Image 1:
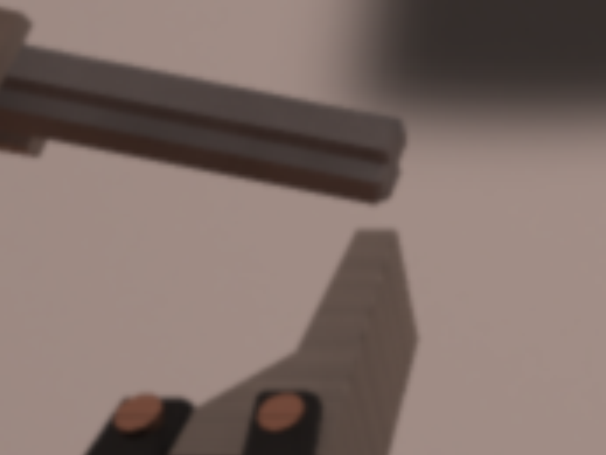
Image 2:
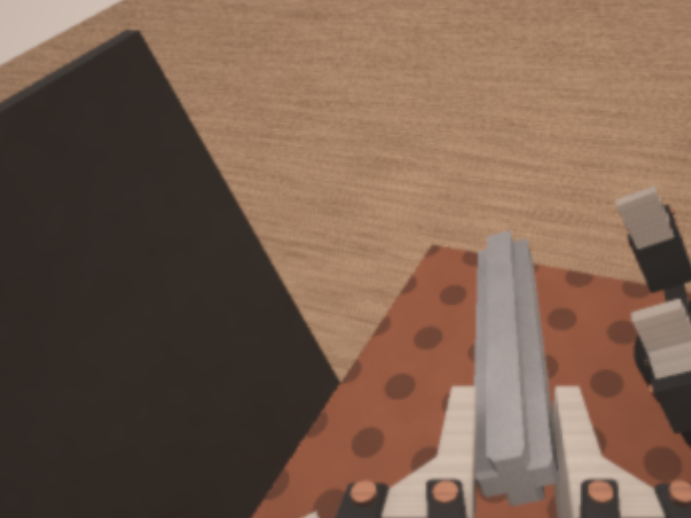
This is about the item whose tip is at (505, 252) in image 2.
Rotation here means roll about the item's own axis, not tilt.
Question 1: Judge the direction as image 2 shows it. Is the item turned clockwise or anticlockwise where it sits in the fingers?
Anticlockwise
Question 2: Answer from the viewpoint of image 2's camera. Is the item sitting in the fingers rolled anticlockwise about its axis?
Yes
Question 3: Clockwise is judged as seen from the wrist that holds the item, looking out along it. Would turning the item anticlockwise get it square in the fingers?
No
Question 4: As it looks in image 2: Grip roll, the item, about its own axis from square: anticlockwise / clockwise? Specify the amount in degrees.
17° anticlockwise
